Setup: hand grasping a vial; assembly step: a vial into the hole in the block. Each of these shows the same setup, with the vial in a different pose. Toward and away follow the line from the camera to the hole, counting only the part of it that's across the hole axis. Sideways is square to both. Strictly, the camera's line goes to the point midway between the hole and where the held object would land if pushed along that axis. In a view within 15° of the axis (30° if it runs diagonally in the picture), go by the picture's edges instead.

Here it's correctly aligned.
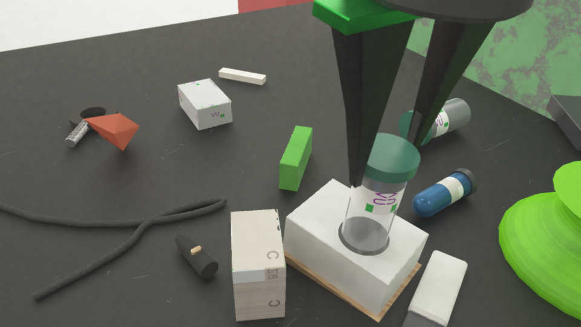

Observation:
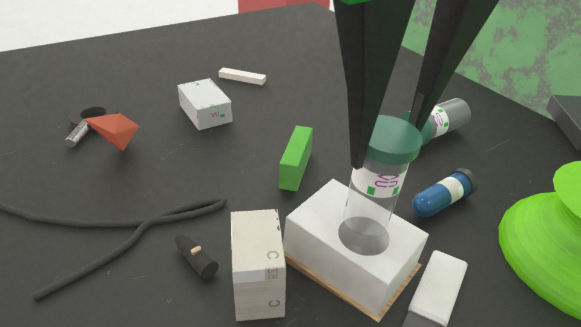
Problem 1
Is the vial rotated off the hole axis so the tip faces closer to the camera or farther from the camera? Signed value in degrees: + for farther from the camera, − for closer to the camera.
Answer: 0

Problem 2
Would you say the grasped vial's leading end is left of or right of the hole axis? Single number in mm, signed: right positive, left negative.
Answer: -2

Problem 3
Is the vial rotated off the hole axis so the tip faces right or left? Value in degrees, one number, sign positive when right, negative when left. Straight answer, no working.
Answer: 0
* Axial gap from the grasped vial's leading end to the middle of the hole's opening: 10 mm

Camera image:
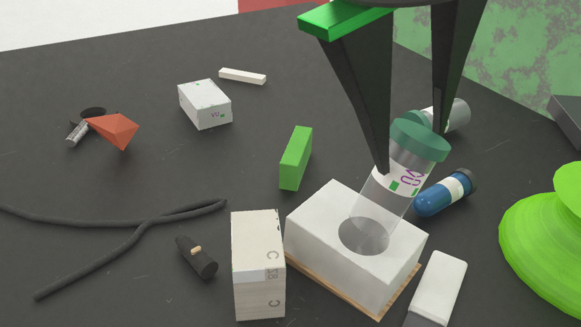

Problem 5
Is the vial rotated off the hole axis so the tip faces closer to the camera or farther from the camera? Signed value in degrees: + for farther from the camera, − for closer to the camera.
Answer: -17

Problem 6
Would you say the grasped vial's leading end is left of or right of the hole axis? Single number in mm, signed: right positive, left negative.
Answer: 1

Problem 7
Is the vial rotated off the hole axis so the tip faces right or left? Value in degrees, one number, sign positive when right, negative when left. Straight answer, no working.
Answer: -12
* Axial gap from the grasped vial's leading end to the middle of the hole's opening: 9 mm

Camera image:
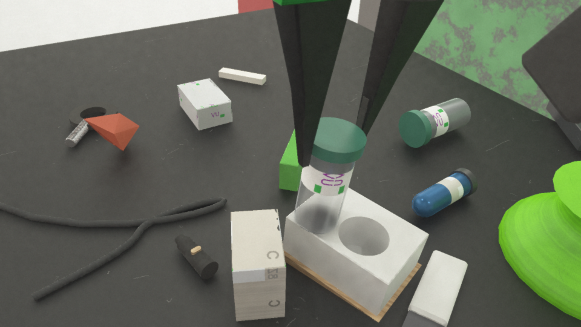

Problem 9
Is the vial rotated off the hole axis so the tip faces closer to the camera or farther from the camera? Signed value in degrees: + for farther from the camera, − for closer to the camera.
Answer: -2

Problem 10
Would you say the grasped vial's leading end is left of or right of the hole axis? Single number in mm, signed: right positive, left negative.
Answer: -31

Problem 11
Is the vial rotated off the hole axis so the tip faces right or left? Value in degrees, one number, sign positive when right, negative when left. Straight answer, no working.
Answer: -2
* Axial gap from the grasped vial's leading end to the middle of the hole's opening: 1 mm

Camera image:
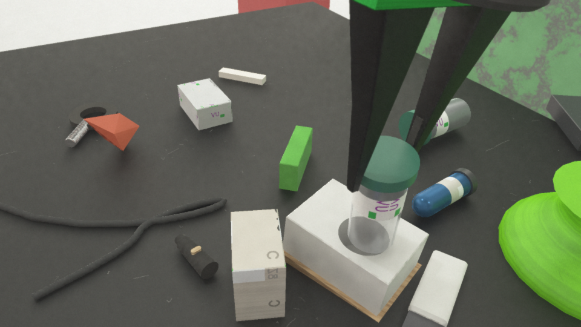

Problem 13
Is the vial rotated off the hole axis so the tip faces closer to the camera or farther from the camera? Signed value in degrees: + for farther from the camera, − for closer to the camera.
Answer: 7

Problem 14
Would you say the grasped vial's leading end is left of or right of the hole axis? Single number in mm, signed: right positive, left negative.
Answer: 4

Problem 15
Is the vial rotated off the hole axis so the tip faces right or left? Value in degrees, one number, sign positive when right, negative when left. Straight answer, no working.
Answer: 4
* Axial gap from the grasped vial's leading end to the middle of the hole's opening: 5 mm

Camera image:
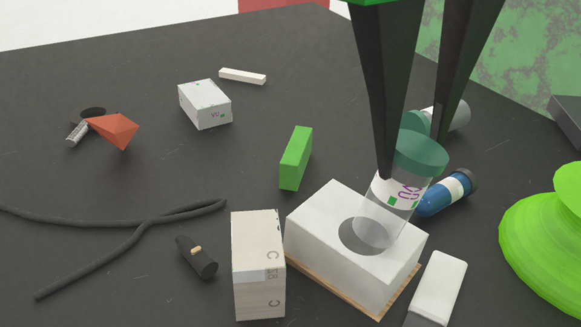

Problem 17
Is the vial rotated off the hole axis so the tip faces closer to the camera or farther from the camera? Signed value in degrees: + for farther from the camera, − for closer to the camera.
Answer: -8

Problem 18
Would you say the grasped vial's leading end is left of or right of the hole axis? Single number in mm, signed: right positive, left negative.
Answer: 5

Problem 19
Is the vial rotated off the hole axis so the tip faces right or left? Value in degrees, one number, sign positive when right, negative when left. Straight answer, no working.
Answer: -8
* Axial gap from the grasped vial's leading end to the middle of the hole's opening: 4 mm

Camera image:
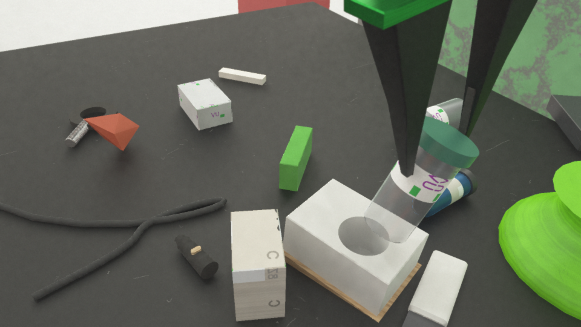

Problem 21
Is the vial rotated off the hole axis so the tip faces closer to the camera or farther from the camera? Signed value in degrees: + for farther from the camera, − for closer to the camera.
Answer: -12

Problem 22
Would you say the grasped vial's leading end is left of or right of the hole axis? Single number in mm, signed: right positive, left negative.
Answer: 10

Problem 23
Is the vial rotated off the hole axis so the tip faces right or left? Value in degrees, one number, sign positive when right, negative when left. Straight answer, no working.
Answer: -15
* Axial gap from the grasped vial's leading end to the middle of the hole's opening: 19 mm

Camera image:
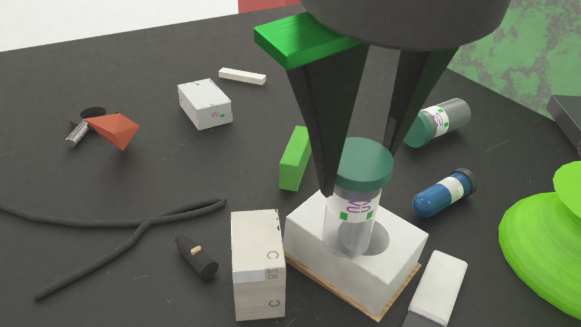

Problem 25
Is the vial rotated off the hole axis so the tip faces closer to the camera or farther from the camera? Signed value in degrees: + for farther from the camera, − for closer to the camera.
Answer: 3

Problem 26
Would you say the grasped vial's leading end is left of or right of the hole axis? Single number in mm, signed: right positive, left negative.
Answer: -10

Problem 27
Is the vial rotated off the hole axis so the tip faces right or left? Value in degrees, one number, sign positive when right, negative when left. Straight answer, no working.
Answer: 3
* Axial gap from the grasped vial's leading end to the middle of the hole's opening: 4 mm
